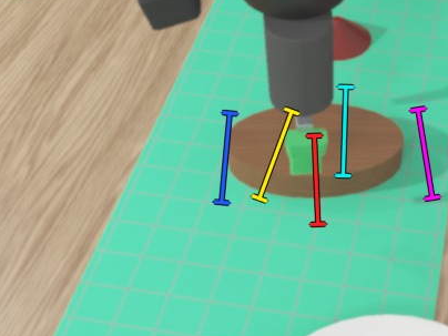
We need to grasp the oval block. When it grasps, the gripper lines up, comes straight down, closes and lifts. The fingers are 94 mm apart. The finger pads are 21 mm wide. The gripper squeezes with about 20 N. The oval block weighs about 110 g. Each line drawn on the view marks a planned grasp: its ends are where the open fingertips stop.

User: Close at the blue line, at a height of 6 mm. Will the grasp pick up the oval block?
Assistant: No.
